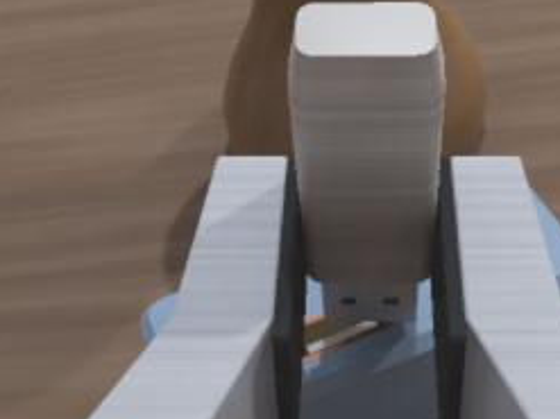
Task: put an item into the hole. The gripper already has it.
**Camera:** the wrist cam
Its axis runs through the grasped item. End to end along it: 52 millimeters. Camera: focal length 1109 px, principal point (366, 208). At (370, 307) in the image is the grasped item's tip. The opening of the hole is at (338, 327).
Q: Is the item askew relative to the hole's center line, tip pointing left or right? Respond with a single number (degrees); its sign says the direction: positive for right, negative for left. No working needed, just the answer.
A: -5

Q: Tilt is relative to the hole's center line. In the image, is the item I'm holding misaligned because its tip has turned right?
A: No

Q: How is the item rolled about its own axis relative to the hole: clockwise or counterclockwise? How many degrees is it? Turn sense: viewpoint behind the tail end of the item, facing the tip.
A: Clockwise, 24°

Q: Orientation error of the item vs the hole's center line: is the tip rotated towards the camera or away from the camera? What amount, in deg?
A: Away, 12°

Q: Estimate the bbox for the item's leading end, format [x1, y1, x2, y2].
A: [323, 292, 417, 323]

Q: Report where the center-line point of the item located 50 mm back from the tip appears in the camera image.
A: (366, 44)

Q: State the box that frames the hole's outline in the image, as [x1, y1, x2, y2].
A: [288, 296, 389, 358]

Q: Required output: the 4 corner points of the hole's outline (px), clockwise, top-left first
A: (288, 332), (374, 296), (389, 321), (301, 358)

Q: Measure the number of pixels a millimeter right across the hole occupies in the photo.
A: 7.6

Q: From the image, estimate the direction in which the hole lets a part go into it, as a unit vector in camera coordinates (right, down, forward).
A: [0.14, 0.70, 0.70]

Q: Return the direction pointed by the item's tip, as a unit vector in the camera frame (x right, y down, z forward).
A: [0.01, 0.56, 0.83]

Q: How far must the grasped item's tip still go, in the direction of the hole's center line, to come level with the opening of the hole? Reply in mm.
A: 2.5 mm

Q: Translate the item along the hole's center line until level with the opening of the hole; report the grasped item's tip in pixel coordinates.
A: (373, 319)
